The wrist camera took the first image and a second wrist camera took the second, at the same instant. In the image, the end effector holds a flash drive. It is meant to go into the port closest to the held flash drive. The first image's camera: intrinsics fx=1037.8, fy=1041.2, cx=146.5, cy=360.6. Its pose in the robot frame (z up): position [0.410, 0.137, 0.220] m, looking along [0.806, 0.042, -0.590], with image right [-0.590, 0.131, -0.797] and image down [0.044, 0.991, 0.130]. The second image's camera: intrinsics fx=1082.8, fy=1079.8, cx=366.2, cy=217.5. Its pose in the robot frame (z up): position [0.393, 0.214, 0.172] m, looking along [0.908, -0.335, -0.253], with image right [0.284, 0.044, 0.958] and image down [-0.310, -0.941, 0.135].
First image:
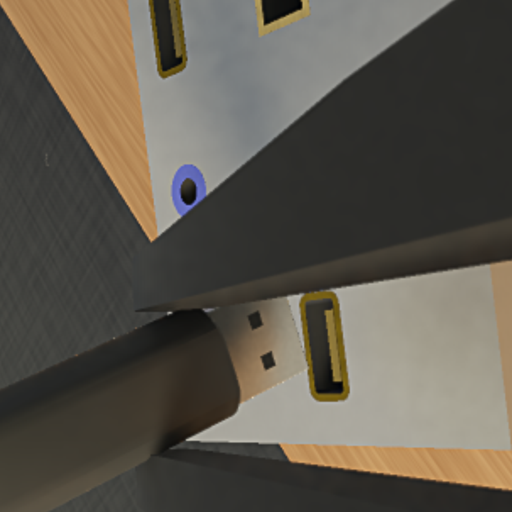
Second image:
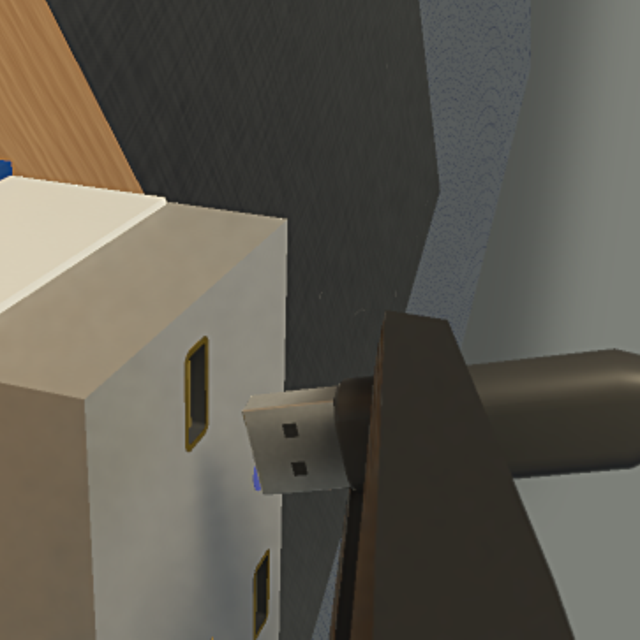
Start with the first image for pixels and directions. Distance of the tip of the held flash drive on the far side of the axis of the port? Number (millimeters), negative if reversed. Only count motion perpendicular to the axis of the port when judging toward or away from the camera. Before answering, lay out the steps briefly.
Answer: The first image: tip at [285, 324], port at [324, 346]
The second image: tip at [256, 445], port at [196, 394]
Let g be the gap along the axis, d the offset away from the first image's camera, and s the offset downward in the first image
s ≈ -3.7 mm
In the first image it looks 4.3 mm out along the axis: 0.7 g + 0.72 d + 0.01 s = 4.3
In the second image it looks 8.6 mm out along the axis: 0.93 g + 0.31 d - 0.21 s = 8.6
Solving: g = 9.5 mm, d = -3.2 mm
Answer: -3.2
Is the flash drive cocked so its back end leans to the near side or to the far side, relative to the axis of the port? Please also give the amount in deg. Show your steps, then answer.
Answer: If it were straight, the flash drive would be seen about 46° from end-on
It's seen about 55° from end-on
Its back end leans 55 - 46 = 9° to the far side, so its tip points to the near side
Answer: Far side, 9°
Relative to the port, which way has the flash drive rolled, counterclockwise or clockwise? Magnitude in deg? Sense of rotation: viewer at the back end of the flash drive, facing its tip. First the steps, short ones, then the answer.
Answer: Across its tip, its midline runs from [271, 279] to [299, 368]
Matched to the port, that would run from [270, 279] to [299, 368]
So it's rolled about 1° clockwise
Answer: Clockwise, 1°
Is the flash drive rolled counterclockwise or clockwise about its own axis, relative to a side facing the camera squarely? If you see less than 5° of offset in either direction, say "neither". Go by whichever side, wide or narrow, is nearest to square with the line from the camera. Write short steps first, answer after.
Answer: Across its tip, its midline runs from [271, 279] to [299, 368]
Square to the camera, that would run from [264, 281] to [306, 367]
So it's rolled about 14° clockwise
Answer: Clockwise
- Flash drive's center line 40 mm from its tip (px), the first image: [10, 456]
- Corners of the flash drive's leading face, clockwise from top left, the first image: [260, 280], [282, 278], [310, 368], [288, 368]
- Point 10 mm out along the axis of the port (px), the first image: [270, 356]
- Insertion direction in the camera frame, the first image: [0.80, -0.13, 0.59]
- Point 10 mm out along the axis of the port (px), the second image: [268, 407]
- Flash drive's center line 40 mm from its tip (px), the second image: [575, 413]
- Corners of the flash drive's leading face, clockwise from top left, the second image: [250, 394], [270, 478], [262, 496], [240, 410]
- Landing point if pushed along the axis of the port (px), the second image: [187, 431]
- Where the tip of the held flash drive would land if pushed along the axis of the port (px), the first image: [337, 316]
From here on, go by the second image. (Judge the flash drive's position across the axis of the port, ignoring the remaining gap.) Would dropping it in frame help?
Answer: No
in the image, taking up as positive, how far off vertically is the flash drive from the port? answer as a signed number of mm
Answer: -4.9 mm
